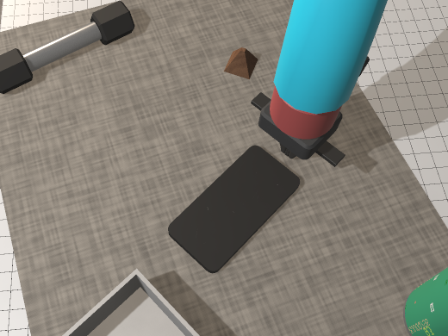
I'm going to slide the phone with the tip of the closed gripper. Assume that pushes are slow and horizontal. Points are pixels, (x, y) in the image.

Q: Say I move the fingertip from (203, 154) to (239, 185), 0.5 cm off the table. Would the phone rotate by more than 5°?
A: Yes.
